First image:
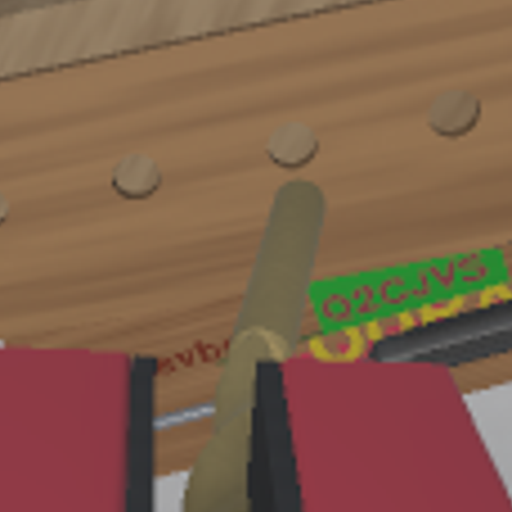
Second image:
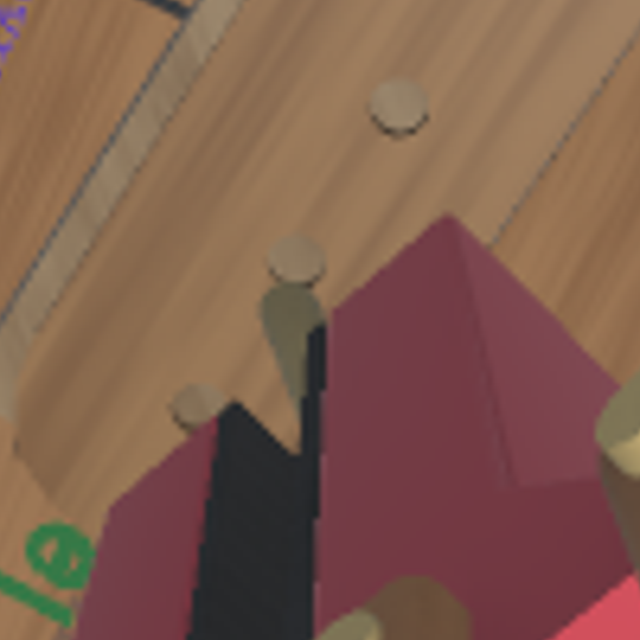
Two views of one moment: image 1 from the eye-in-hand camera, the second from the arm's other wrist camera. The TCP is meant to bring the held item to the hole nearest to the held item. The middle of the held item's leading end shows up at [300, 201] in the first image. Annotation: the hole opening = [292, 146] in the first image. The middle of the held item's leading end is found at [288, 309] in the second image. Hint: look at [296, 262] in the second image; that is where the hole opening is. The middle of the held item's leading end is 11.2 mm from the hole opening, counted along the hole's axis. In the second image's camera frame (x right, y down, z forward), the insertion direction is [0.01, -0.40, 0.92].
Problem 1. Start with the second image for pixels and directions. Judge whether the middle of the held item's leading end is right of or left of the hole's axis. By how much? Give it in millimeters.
Left, 0.2 mm

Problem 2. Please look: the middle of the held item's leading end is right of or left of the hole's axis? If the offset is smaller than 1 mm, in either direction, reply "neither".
neither

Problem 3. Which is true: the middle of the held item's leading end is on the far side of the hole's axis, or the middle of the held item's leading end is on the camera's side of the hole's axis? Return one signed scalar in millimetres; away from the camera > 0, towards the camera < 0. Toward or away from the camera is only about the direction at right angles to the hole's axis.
-0.5

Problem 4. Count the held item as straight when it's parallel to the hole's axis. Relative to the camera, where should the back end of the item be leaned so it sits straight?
Away from the camera

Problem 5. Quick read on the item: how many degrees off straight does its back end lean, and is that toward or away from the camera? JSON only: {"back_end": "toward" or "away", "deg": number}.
{"back_end": "toward", "deg": 8.3}
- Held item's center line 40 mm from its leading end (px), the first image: [229, 471]
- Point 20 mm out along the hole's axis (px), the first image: [315, 243]
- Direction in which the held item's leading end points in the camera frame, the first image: [0.23, -0.40, 0.89]
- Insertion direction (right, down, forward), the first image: [0.03, -0.42, 0.91]
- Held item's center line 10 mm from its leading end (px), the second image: [303, 345]
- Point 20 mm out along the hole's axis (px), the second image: [284, 363]
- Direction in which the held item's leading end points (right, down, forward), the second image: [-0.14, -0.28, 0.95]
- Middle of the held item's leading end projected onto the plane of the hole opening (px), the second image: [295, 255]
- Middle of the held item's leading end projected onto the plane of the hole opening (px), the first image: [289, 151]

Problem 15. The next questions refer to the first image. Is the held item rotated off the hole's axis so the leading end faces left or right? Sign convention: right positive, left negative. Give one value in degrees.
10.6

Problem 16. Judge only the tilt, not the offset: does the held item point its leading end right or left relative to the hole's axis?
Right
